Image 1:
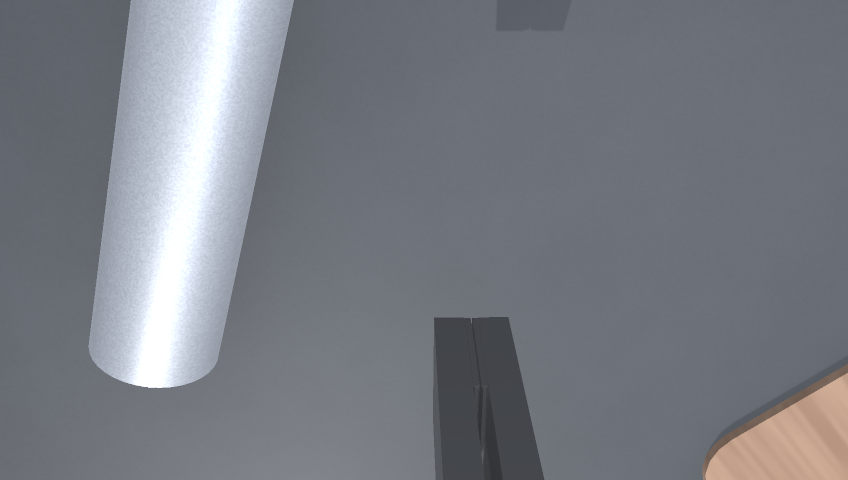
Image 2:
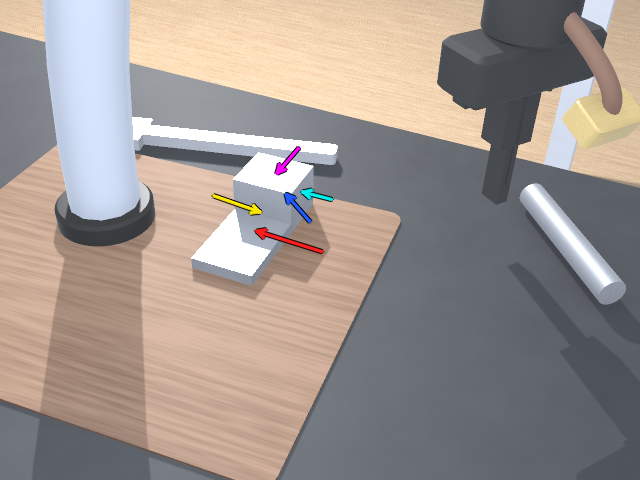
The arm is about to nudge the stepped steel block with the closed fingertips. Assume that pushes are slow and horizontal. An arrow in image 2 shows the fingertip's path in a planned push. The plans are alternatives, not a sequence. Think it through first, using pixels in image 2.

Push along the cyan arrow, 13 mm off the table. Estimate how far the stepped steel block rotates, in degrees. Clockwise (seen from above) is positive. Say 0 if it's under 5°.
Center of mass: (265, 206)
Path: (331, 199) to (303, 192)
Looking along the push, its line passes 42 mm right of the center of mass.
Pushing on the right turns it counterclockwise.
Answer: -16

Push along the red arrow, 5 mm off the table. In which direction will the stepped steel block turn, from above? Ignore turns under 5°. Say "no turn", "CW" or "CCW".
Center of mass: (265, 206)
Path: (321, 251) to (256, 231)
Looking along the push, its line passes 23 mm left of the center of mass.
Pushing on the left turns it clockwise.
Answer: CW
